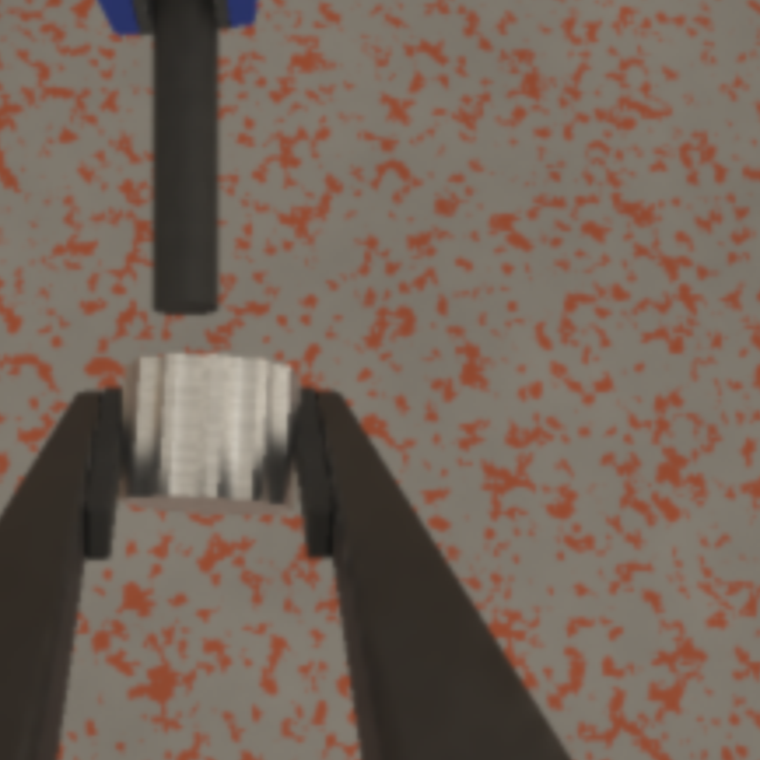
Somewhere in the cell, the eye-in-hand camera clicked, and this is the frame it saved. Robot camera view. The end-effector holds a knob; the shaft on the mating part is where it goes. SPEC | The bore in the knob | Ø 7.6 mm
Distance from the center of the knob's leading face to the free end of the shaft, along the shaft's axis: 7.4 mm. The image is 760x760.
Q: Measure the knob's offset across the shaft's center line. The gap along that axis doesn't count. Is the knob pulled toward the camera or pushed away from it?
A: pulled
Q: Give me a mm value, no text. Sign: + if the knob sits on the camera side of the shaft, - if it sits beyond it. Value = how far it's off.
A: 3.6
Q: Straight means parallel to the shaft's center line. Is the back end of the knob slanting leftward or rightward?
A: It slants leftward.
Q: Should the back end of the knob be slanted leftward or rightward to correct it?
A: It should be slanted rightward.
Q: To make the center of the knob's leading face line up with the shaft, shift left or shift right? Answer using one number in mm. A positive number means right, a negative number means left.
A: -2.8
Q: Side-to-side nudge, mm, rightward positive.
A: -2.8 mm
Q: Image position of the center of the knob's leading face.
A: (212, 370)
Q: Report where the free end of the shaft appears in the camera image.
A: (185, 308)
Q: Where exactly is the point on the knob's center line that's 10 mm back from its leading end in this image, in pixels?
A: (207, 464)
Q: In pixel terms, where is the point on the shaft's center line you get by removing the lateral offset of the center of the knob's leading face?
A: (185, 376)
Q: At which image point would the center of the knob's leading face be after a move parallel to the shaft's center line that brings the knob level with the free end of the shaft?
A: (211, 301)
